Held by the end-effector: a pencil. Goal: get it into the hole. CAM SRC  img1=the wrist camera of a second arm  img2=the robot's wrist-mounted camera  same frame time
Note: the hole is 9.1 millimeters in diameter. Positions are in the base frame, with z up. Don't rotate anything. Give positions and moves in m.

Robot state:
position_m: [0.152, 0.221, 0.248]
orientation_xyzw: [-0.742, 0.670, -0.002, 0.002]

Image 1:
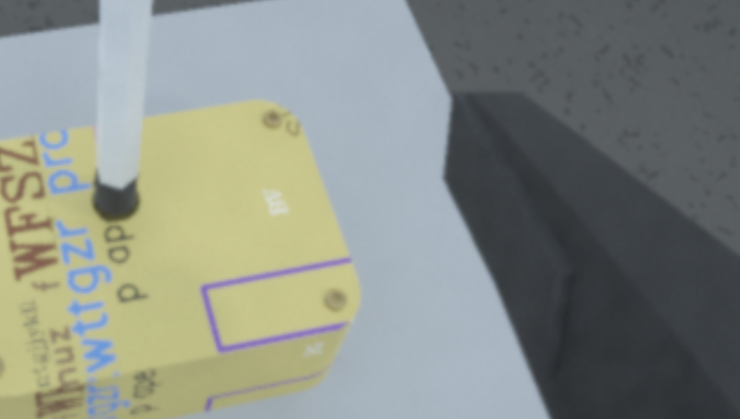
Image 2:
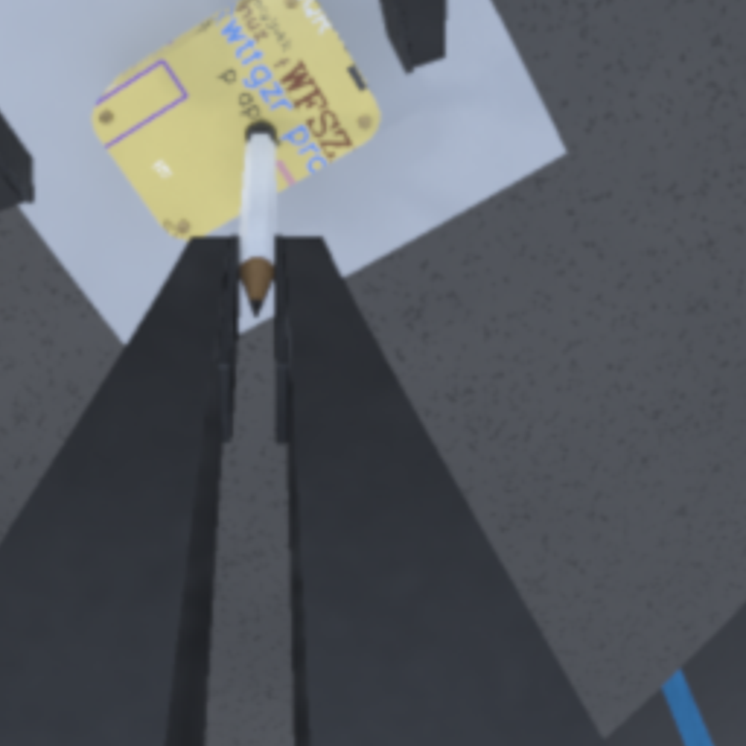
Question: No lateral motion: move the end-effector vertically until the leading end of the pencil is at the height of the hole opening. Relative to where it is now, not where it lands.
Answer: [0.000, 0.000, -0.001]
